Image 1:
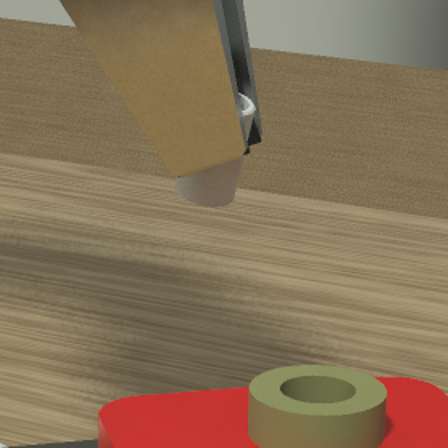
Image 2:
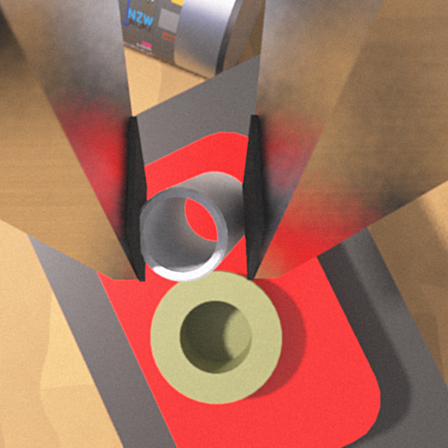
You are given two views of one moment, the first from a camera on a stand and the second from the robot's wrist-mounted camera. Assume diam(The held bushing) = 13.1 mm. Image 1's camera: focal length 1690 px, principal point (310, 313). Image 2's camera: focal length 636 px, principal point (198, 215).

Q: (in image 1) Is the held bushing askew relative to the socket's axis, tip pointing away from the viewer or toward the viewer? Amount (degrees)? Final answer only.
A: Away, 12°
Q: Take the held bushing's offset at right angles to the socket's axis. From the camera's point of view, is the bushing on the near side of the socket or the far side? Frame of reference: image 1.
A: The far side.
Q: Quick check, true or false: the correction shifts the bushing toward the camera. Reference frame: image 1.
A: True
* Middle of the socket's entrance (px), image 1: (318, 389)
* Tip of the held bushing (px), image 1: (204, 192)
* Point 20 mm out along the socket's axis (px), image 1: (321, 304)
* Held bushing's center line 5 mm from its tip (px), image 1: (209, 171)
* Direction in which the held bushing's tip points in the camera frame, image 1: [-0.23, 0.84, 0.49]
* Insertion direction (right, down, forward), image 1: [-0.04, 0.95, 0.32]
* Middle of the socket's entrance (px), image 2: (215, 337)
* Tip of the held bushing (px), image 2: (215, 210)
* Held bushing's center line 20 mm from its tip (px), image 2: (183, 232)
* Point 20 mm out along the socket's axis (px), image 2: (211, 350)
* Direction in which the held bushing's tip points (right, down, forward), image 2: [0.24, -0.16, 0.96]
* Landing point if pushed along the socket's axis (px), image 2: (223, 221)
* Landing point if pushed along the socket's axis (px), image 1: (200, 375)
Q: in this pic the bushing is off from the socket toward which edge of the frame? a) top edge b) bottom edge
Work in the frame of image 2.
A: a
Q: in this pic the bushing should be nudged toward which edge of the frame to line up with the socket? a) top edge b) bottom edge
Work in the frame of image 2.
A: b
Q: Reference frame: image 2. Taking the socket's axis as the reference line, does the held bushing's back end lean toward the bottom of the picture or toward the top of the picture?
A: Down
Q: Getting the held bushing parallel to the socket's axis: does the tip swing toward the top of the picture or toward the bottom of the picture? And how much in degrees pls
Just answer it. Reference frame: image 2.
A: Down, 12°
